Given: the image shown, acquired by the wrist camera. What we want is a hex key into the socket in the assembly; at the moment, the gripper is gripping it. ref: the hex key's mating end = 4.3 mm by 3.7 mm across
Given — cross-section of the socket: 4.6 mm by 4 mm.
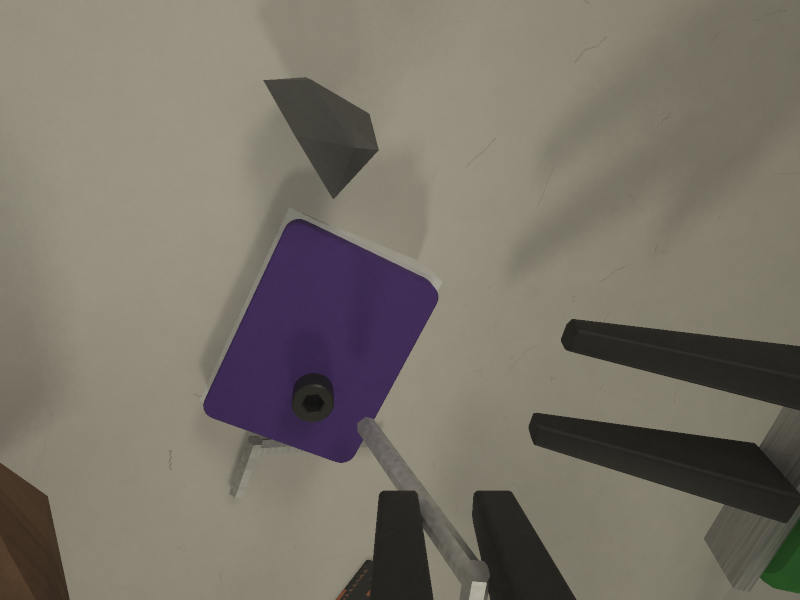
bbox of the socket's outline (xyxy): [302, 395, 323, 413]
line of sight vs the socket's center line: 28°
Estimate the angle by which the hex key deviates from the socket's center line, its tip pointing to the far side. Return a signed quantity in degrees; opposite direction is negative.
-8
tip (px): [364, 424]
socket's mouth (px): [312, 404]
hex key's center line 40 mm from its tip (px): [468, 569]
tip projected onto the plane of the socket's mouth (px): [364, 420]
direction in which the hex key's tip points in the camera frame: [-0.46, -0.36, 0.81]
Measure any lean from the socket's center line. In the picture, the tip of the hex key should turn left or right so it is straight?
right
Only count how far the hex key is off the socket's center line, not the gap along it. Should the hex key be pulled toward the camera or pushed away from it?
pulled
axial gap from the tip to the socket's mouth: 2 mm
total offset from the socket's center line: 12 mm
